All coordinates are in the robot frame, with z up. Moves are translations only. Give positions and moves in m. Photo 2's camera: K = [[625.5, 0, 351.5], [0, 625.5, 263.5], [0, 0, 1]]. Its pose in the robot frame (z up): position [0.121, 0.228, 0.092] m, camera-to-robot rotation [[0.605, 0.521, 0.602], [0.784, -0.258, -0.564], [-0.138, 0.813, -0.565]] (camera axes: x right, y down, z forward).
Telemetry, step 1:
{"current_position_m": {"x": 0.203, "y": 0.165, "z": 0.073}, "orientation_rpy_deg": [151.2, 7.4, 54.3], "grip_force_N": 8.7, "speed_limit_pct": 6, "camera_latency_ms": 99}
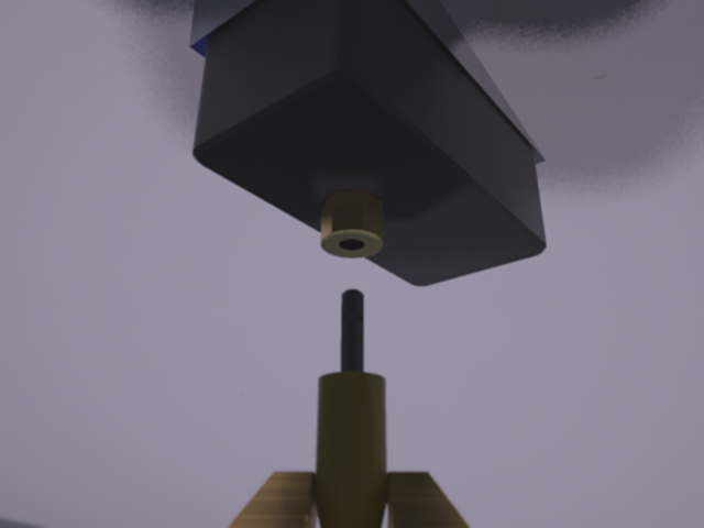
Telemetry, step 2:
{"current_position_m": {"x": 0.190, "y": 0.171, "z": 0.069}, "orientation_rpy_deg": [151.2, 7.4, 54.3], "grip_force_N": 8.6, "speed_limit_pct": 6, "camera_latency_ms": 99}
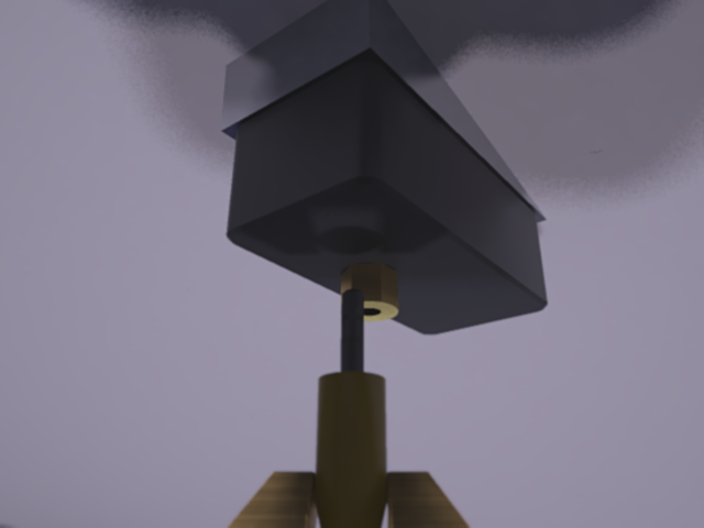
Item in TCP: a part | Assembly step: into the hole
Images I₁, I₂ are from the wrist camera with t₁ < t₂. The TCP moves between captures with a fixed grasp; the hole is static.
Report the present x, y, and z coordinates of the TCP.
{"x": 0.190, "y": 0.171, "z": 0.069}
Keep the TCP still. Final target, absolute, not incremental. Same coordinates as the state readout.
{"x": 0.190, "y": 0.171, "z": 0.069}
